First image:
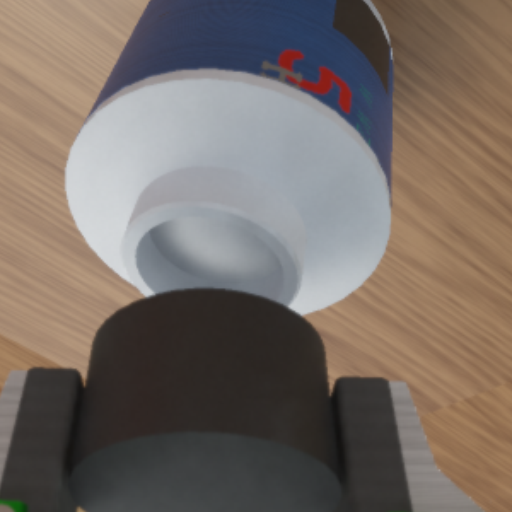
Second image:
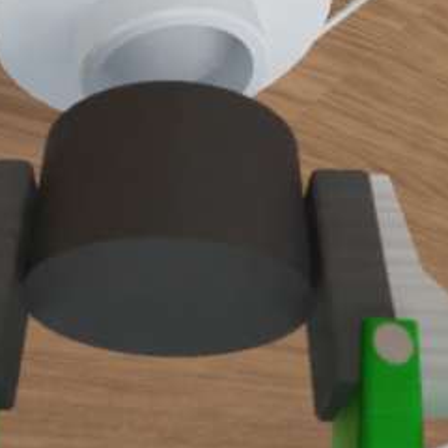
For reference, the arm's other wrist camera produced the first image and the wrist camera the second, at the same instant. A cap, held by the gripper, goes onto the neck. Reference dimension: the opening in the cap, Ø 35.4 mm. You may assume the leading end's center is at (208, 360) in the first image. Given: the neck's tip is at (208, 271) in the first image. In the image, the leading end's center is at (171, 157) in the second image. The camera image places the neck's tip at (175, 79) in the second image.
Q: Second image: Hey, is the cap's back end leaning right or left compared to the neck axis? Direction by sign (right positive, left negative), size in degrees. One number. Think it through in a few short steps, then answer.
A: Leading end at (171, 157)
20 mm back along its center line: (168, 279)
If it were straight, that would be at (192, 278)
The difference has a component of 24.1 px left
At about 7.12 px/mm, that's 24.1 / 7.12 = 3.4 mm
Its back end leans asin(3.4 / 20) = 10° that way, so its leading end points right
Answer: -10
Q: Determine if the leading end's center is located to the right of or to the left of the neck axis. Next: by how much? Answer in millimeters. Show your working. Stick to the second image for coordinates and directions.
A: Leading end at (171, 157), neck at (175, 79)
Gap along the axis ≈ 17.6 mm
Pushed straight on, it lands at (156, 72)
Its miss has a component of 17.4 px left
Scale that way ≈ 5.66 px/mm
Offset = 17.4 / 5.66 = 3.1 mm
Answer: 3.1 mm left
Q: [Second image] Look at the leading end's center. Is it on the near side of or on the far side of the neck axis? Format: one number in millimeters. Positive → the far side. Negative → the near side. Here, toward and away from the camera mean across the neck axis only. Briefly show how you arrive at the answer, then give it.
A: The second image: leading end at (171, 157), neck at (175, 79)
The first image: leading end at (208, 360), neck at (208, 271)
Let g be the gap along the axis, d the offset away from the second image's camera, and s the offset to the right in the second image
s ≈ -3.1 mm
In the second image it looks 12.1 mm out along the axis: 0.79 g + 0.62 d + 0.01 s = 12.1
In the first image it looks 14.7 mm out along the axis: 0.77 g - 0.62 d + 0.17 s = 14.7
Solving: g = 17.5 mm, d = -2.8 mm
Answer: -2.8
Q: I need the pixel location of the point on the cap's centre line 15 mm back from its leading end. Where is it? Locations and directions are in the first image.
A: (205, 441)
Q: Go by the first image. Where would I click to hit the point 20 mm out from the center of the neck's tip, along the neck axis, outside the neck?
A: (185, 360)
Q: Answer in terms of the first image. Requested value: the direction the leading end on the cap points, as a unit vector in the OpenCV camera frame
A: [0.03, -0.73, 0.69]
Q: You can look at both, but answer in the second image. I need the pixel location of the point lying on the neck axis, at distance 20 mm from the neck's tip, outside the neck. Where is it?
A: (194, 176)
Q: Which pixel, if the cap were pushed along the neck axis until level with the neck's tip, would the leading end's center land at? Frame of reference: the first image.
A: (226, 283)
